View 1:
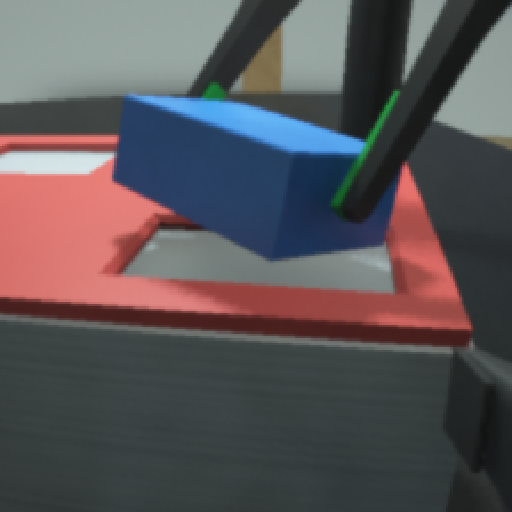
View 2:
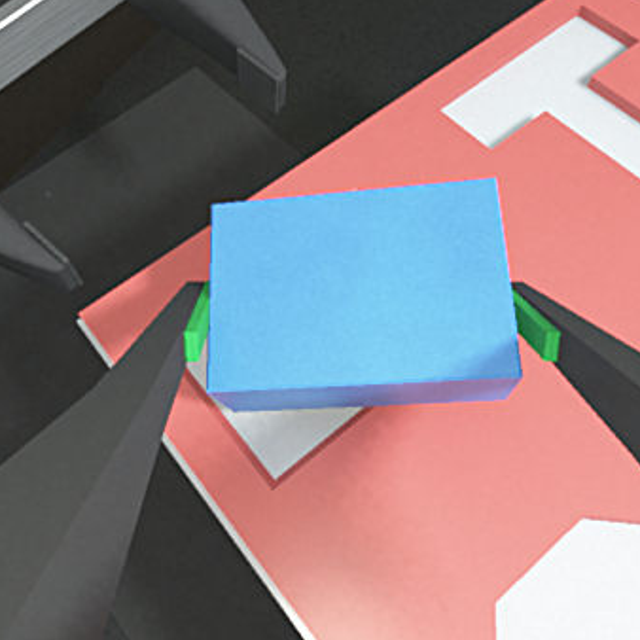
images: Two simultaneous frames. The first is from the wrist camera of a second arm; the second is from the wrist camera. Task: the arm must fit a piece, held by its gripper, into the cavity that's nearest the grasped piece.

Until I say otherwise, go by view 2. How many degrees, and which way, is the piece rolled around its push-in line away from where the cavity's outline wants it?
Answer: 39° clockwise.
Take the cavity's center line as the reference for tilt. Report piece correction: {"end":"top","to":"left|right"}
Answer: {"end":"top","to":"right"}
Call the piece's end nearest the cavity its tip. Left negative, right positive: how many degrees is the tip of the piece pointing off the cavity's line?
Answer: 6°
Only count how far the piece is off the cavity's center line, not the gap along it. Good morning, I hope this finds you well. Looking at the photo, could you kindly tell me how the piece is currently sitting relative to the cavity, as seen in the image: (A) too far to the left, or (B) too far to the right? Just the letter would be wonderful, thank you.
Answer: B
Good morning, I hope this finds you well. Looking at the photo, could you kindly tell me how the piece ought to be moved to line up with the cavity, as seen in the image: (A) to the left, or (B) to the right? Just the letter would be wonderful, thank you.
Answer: A
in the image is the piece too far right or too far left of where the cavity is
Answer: too far right
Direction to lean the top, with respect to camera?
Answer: Away from the camera.
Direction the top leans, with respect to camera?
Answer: Toward the camera.
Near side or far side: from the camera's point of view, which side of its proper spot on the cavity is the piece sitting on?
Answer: Near side
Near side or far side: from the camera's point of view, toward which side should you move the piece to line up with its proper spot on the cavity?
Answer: Far side
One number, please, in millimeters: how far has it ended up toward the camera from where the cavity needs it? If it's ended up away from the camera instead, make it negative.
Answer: +2.1 mm
